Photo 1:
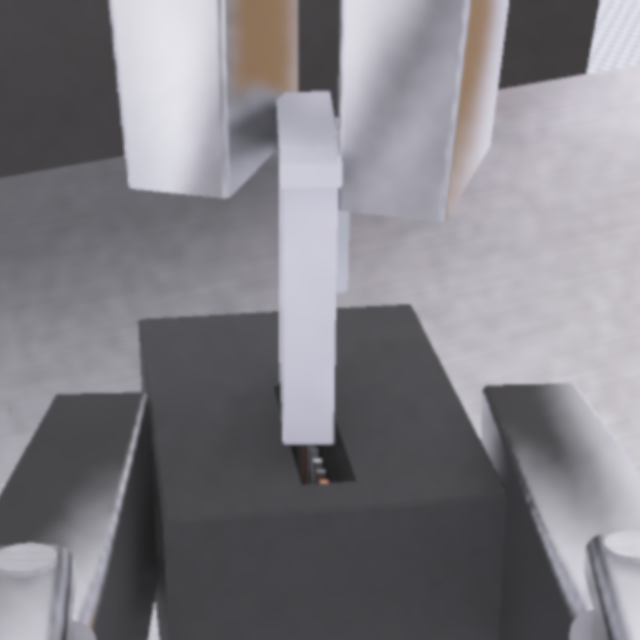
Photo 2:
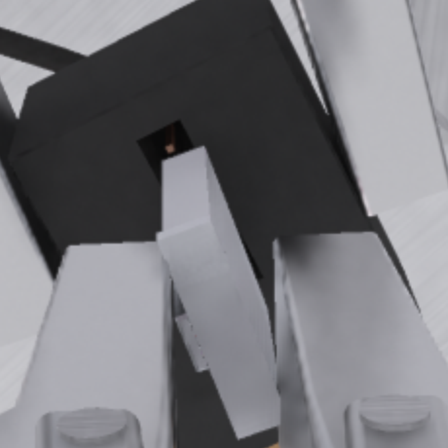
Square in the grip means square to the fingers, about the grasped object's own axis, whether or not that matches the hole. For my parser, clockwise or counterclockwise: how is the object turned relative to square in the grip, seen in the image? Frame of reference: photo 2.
counterclockwise
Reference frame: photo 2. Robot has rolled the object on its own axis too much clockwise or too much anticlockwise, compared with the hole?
clockwise
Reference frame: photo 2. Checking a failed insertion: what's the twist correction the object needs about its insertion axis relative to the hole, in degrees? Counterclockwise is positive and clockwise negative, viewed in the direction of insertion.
6°
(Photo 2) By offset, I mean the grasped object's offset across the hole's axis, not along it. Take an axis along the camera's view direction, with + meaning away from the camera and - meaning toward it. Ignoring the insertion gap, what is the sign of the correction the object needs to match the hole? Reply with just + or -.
-
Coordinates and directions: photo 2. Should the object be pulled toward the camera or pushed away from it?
pulled
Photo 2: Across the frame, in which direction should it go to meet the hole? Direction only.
left
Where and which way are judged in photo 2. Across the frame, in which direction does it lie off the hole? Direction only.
right
